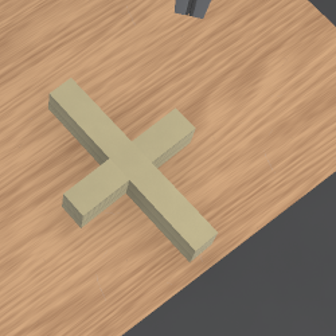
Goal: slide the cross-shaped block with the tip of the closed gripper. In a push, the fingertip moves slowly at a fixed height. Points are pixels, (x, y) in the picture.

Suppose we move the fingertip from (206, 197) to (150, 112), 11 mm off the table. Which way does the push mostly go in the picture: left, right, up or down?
up

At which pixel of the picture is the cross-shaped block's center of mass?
(128, 167)

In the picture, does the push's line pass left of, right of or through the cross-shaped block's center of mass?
Right of it

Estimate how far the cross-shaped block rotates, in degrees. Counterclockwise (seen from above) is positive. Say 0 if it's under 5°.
43
